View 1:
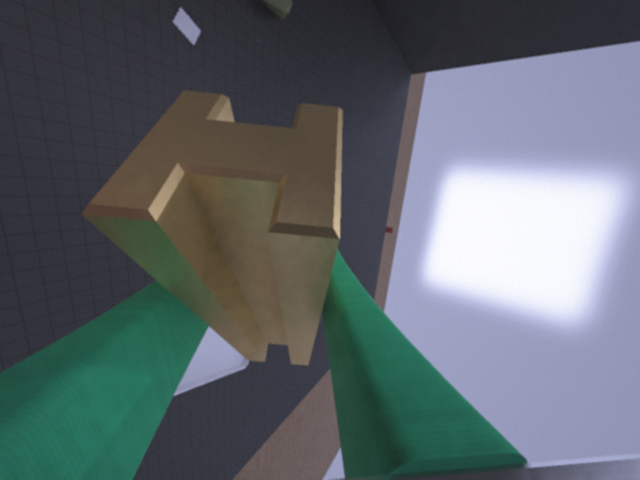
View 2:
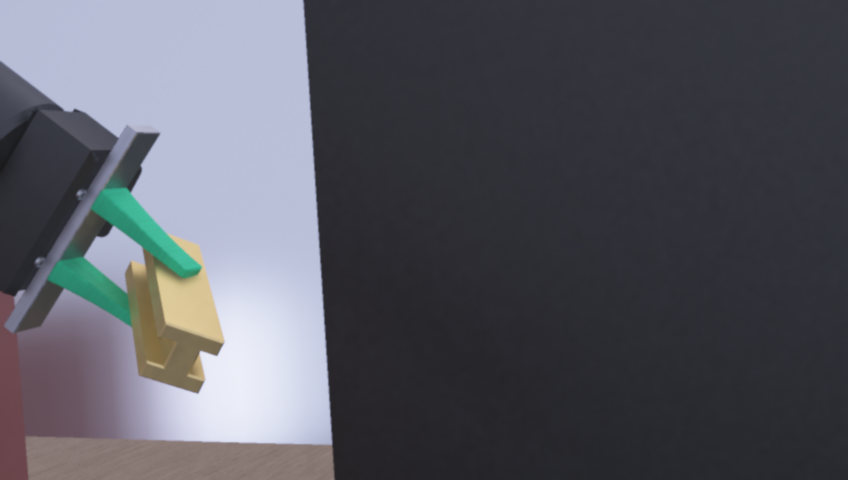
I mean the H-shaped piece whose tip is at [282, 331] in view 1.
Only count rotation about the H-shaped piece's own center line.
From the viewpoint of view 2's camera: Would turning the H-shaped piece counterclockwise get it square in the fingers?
no
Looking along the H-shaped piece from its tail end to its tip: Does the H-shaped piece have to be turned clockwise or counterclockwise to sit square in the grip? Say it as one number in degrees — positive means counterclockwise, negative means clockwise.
+6
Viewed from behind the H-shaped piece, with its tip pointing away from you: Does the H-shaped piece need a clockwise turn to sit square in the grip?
no
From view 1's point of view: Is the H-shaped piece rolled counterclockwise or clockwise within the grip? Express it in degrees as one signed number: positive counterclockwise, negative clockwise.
-6
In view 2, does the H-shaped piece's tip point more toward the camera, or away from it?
toward
